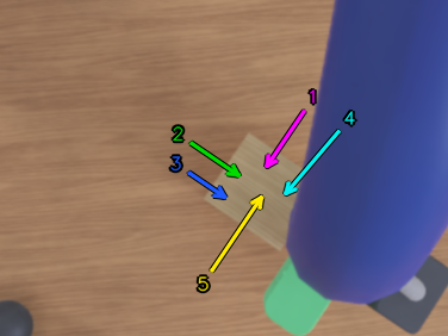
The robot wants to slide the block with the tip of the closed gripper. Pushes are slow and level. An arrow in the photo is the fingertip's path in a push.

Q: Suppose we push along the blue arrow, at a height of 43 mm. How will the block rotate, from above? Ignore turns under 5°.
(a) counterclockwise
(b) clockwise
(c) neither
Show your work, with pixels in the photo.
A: The push goes from (189, 172) to (224, 196).
In the photo, it goes mostly right.
The center of mass is at (264, 192).
The push's line passes below the center of mass.
Pushing right, below the center of mass, turns it counterclockwise.
Answer: a
